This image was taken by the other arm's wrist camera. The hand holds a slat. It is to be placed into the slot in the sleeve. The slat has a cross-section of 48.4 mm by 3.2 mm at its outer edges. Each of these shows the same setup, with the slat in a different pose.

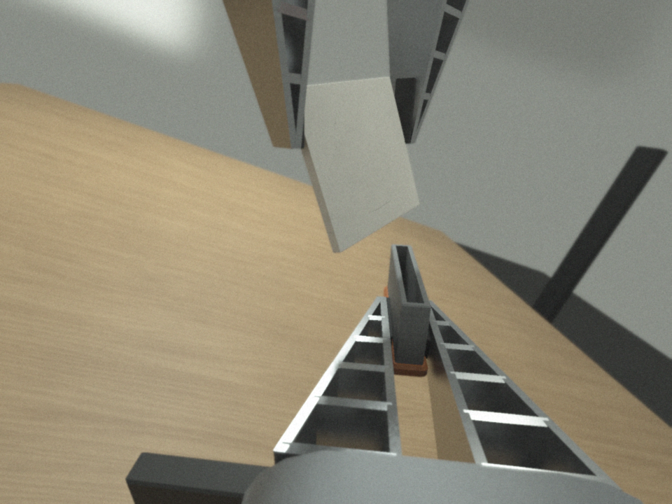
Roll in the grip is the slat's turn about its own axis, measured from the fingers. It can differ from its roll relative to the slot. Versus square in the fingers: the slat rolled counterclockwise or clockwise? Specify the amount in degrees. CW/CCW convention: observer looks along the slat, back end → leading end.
0°

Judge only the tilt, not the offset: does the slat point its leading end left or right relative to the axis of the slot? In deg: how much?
right, 19°

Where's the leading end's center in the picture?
[381, 225]

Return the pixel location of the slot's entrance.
[407, 268]

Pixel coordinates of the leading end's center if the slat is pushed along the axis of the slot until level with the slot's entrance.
[378, 266]

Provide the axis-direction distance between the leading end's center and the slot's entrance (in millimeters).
15.0 mm

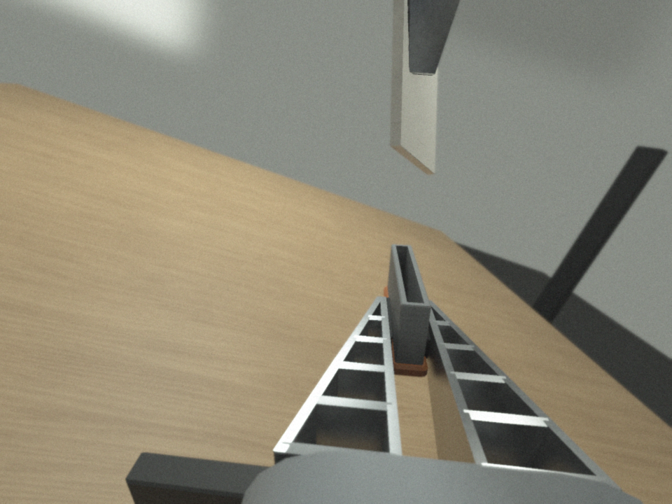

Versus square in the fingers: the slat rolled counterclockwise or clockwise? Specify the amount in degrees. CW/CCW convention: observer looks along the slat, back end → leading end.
clockwise, 21°

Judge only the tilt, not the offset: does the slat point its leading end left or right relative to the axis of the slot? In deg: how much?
right, 5°

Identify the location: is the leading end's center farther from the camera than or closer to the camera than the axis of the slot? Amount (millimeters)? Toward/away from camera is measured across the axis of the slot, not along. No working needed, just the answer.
farther, 8.7 mm

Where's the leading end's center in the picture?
[416, 162]

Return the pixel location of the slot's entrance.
[407, 268]

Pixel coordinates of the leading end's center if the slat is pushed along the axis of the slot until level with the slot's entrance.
[405, 260]

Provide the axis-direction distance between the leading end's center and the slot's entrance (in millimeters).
35.9 mm

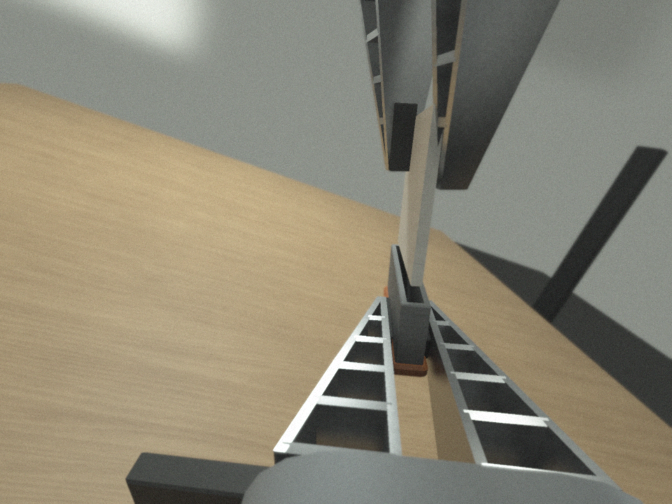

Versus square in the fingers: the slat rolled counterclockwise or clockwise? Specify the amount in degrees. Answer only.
clockwise, 19°

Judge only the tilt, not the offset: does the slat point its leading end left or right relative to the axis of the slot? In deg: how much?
left, 1°

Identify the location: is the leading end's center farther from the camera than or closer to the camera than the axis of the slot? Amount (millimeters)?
closer, 2.9 mm

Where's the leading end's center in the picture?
[407, 260]

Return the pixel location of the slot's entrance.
[407, 268]

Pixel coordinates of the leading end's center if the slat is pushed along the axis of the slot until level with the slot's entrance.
[406, 272]

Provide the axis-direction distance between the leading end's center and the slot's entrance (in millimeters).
4.5 mm

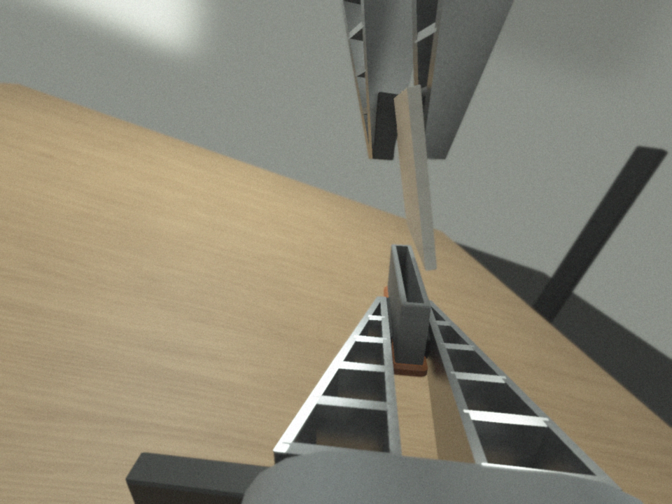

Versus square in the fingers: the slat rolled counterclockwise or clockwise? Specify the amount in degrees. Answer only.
clockwise, 25°

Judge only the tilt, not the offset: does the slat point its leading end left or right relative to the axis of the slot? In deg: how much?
right, 12°

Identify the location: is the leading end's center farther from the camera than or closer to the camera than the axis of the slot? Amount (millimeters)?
closer, 0.8 mm

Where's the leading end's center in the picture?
[418, 242]

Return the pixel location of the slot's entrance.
[407, 268]

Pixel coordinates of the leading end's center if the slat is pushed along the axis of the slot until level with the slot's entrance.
[415, 270]

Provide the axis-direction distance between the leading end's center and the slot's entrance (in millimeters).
10.5 mm

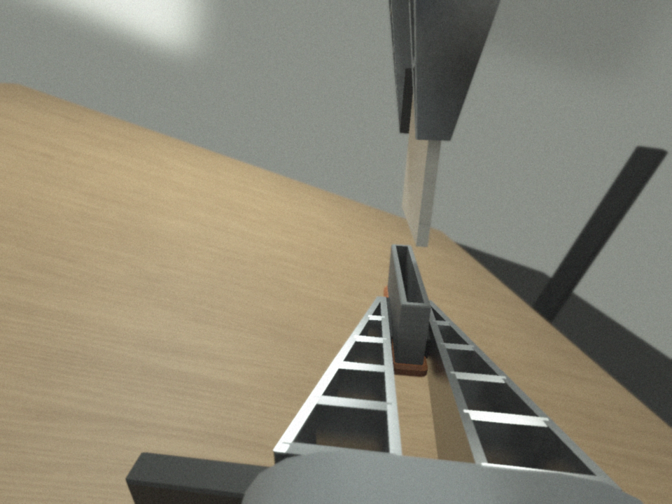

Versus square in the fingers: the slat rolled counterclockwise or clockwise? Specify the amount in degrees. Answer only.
0°

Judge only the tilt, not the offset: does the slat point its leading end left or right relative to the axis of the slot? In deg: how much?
0°

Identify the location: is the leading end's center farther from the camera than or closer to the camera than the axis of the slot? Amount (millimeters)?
0.0 mm

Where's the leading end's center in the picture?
[412, 223]

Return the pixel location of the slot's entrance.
[407, 268]

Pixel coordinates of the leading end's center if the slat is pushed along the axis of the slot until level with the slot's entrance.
[407, 268]

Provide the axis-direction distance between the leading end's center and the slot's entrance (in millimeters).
16.7 mm
